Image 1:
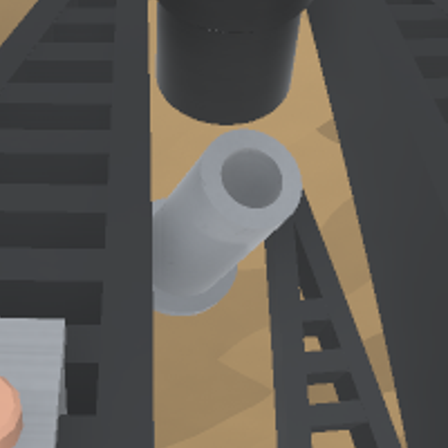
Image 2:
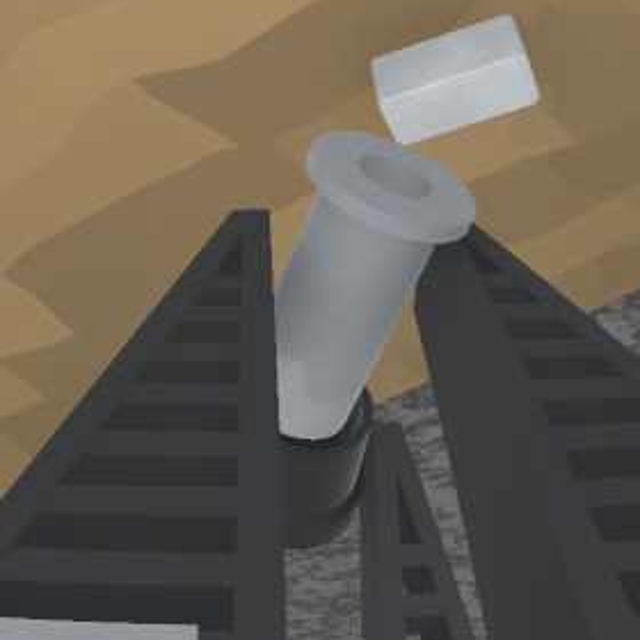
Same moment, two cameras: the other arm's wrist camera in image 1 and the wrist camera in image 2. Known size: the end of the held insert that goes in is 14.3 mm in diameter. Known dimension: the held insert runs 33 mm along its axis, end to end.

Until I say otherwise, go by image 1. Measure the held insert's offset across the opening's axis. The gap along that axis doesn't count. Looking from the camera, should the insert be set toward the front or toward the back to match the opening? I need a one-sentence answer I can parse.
It should be set toward the back.
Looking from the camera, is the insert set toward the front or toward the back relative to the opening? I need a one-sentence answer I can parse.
It is set toward the front.
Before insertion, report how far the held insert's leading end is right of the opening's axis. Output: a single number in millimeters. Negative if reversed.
5
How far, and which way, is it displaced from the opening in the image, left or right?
5 mm right
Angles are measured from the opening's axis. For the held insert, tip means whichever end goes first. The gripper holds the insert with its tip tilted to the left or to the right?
The tip is tilted to the right.
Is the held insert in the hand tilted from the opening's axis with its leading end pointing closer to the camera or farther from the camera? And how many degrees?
Closer, 11°
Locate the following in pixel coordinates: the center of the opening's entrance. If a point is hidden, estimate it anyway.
(223, 73)
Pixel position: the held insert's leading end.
(252, 177)
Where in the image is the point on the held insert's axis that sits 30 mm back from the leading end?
(181, 252)
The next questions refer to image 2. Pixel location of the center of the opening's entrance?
(311, 405)
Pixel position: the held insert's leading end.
(292, 398)
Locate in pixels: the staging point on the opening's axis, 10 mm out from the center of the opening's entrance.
(319, 361)
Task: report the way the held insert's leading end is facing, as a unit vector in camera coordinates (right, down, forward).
[-0.29, 0.82, 0.49]
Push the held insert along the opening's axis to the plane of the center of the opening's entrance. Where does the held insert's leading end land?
(283, 451)
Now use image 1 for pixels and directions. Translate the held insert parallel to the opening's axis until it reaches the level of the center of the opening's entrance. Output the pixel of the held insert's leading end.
(260, 118)
